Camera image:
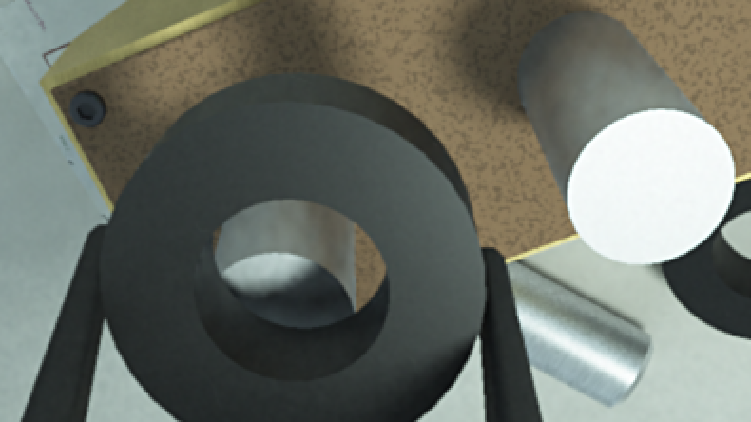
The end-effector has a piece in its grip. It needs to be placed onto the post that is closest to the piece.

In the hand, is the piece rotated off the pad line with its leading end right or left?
right
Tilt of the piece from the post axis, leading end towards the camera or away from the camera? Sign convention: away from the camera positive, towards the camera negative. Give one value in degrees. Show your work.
If it were straight, the piece would be seen about 25° from end-on
It's seen about 21° from end-on
Its rear end leans 25 - 21 = 4° towards the camera, so its leading end points away from the camera
So: 4
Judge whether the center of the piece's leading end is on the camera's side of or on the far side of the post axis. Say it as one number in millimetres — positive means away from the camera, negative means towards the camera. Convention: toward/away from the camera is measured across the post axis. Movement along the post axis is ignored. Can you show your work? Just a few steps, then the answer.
Leading end at (301, 247), post at (278, 322)
Gap along the axis ≈ 6.1 mm
Pushed straight on, it lands at (303, 229)
Its miss has a component of 95.0 px towards the camera
Scale that way ≈ 5.92 px/mm
Offset = 95.0 / 5.92 = 16.0 mm
So: -16.0
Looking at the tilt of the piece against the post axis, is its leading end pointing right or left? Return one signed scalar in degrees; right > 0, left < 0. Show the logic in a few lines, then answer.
Leading end at (301, 247)
10 mm back along its center line: (296, 273)
If it were straight, that would be at (298, 279)
The difference has a component of 3.3 px left
At about 7.45 px/mm, that's 3.3 / 7.45 = 0.4 mm
Its rear end leans asin(0.4 / 10) = 2° that way, so its leading end points right
So: 2
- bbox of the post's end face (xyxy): [201, 253, 355, 387]
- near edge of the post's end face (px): (285, 253)
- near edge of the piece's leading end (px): (320, 73)
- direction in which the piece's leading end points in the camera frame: [0.03, -0.42, 0.91]
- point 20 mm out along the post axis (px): (270, 393)
